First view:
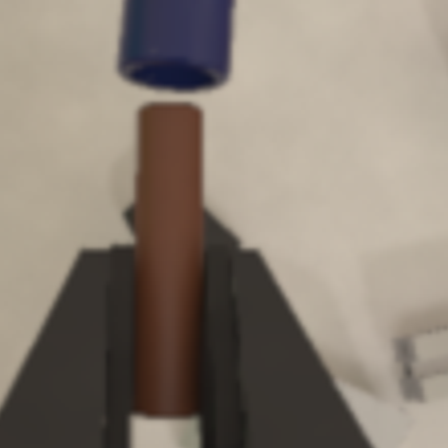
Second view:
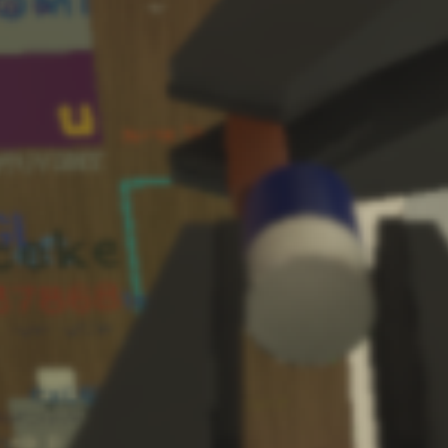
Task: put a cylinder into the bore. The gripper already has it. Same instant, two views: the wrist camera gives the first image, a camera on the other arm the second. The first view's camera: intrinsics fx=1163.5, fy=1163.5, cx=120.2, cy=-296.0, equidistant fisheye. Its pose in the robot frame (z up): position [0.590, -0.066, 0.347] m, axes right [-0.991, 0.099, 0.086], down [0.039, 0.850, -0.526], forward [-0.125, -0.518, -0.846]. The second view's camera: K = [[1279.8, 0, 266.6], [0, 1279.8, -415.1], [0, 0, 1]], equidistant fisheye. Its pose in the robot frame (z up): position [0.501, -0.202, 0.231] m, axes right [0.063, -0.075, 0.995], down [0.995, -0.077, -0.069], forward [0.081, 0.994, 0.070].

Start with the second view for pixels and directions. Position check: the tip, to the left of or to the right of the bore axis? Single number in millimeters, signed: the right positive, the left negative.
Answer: -3.7
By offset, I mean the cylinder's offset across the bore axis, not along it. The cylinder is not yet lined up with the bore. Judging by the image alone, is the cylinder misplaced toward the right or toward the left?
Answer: Toward the left
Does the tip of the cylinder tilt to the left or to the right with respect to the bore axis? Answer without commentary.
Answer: right
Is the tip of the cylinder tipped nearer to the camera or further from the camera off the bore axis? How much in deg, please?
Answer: further, 4 degrees
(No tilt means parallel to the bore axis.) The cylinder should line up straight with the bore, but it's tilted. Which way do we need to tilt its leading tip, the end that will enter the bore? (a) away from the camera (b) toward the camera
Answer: b
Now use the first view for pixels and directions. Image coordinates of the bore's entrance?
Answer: (172, 77)
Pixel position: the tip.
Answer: (170, 107)
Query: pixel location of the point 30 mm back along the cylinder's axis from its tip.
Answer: (166, 411)
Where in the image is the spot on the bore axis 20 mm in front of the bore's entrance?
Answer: (154, 282)
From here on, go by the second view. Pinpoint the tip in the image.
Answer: (262, 204)
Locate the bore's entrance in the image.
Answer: (299, 211)
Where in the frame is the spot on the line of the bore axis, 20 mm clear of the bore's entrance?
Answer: (293, 151)
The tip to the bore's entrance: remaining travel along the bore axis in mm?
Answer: 2.0 mm
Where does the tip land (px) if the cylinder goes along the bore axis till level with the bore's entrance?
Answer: (262, 211)
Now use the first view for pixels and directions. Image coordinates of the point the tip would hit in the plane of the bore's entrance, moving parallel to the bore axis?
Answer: (171, 88)
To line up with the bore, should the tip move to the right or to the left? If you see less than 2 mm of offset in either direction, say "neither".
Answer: neither
